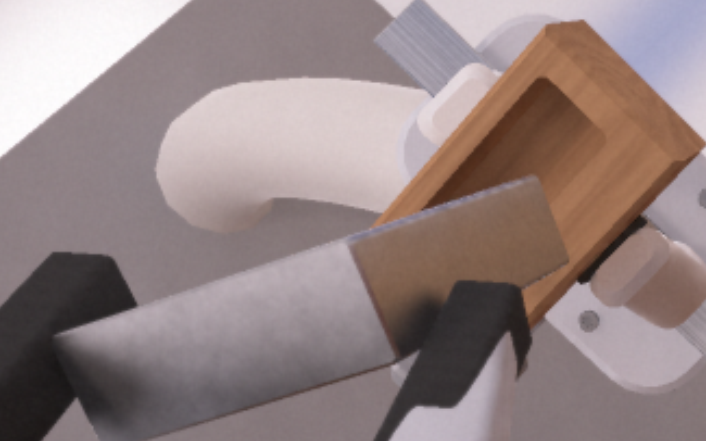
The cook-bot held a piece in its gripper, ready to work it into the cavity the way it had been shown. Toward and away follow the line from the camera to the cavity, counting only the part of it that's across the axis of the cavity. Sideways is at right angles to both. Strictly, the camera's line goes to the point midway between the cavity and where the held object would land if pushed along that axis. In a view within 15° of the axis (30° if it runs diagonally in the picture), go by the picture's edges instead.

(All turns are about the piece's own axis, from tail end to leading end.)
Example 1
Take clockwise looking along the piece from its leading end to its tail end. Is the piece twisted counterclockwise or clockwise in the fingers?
Clockwise
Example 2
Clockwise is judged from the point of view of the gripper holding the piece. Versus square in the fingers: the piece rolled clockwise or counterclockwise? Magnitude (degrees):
21 deg counterclockwise
